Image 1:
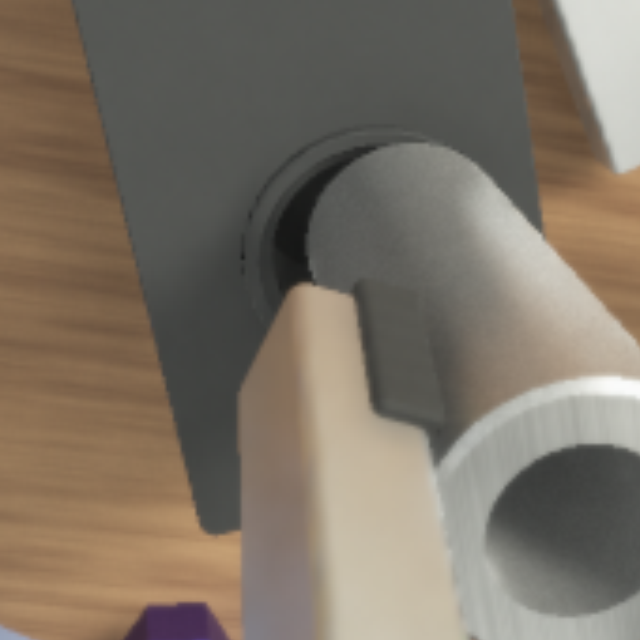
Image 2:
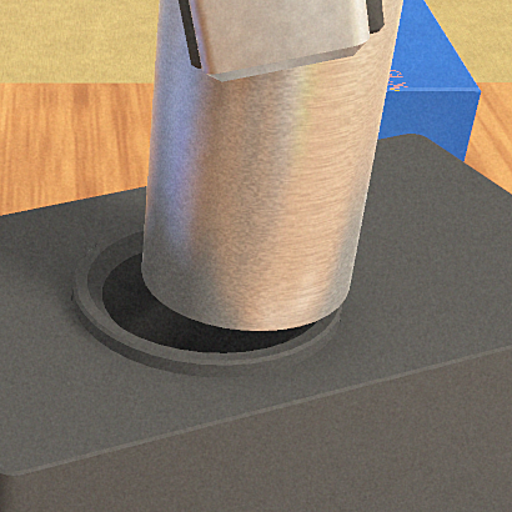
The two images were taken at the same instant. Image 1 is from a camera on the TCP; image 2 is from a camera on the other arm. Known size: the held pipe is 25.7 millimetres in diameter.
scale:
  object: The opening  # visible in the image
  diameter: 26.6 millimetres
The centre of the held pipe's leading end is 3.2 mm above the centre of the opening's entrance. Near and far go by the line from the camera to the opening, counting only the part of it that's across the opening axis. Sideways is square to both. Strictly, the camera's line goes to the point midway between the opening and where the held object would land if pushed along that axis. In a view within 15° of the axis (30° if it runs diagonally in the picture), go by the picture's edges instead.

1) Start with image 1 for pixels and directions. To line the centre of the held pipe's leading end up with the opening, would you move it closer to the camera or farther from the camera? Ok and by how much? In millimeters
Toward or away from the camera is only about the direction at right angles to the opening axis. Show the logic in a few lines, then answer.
Image 1: leading end at [407, 239], opening at [375, 256]
Image 2: leading end at [244, 273], opening at [205, 283]
Let g be the gap along the axis, d the offset away from image 1's camera, and s the offset to the right in image 1
s ≈ 4.6 mm
In image 1 it looks -0.1 mm out along the axis: 0.47 g + 0.88 d - 0.03 s = -0.1
In image 2 it looks 1.8 mm out along the axis: 0.84 g - 0.41 d - 0.35 s = 1.8
Solving: g = 3.2 mm, d = -1.7 mm
Answer: Farther, 1.7 mm
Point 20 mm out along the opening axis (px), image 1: [415, 332]
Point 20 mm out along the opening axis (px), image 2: [221, 143]
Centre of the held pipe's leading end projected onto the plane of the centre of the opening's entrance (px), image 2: [241, 294]
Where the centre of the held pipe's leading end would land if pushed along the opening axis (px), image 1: [400, 228]
